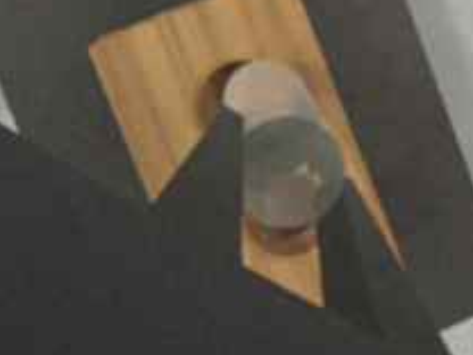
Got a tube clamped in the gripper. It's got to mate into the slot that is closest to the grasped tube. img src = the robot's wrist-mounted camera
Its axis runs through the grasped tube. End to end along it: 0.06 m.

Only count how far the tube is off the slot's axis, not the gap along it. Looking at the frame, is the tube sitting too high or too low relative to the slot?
Too high
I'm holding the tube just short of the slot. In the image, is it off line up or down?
up
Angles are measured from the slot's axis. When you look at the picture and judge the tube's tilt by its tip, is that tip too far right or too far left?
The tip is too far right.
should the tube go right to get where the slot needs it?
no
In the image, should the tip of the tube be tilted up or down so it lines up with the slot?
down
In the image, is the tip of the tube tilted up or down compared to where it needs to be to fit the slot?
up
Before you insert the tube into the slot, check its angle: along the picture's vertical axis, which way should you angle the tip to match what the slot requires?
Down
